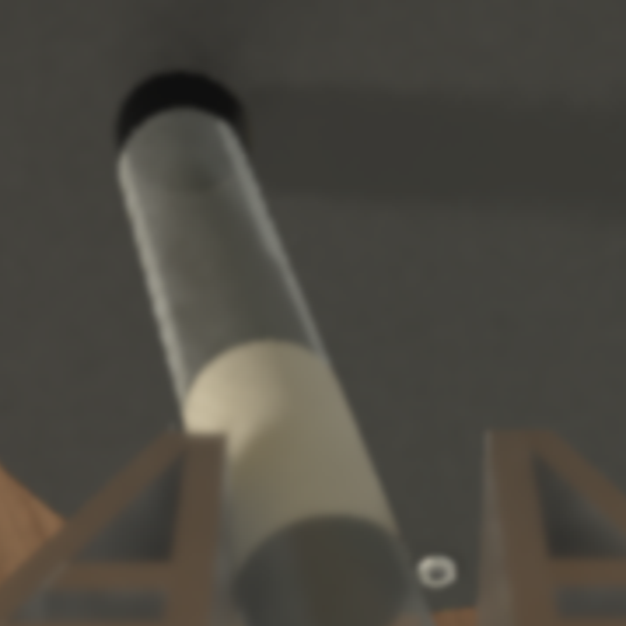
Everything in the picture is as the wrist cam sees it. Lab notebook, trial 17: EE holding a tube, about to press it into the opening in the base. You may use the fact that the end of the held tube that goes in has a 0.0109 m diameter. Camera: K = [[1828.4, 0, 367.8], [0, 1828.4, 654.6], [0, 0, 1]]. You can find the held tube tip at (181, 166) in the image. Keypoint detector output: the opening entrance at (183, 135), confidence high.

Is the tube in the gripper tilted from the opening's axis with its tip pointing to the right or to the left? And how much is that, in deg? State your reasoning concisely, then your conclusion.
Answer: Tip at (181, 166)
50 mm back along its center line: (283, 470)
If it were straight, that would be at (161, 508)
The difference has a component of 118.7 px to the right
At about 15.05 px/mm, that's 118.7 / 15.05 = 7.9 mm
Its rear end leans asin(7.9 / 50) = 9° that way, so its tip points to the left
So: Left, 9 degrees
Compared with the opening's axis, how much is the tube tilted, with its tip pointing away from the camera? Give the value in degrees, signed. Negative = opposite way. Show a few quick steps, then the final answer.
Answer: Tip at (181, 166)
50 mm back along its center line: (283, 470)
If it were straight, that would be at (161, 508)
The difference has a component of 40.1 px nearer to the camera
At about 12.17 px/mm, that's 40.1 / 12.17 = 3.3 mm
Its rear end leans asin(3.3 / 50) = 4° that way, so its tip points further from the camera
So: 4
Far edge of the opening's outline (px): (180, 194)
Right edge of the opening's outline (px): (248, 141)
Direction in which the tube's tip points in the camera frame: [-0.21, -0.61, 0.76]
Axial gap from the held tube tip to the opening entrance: 7.5 mm
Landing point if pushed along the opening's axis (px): (183, 127)
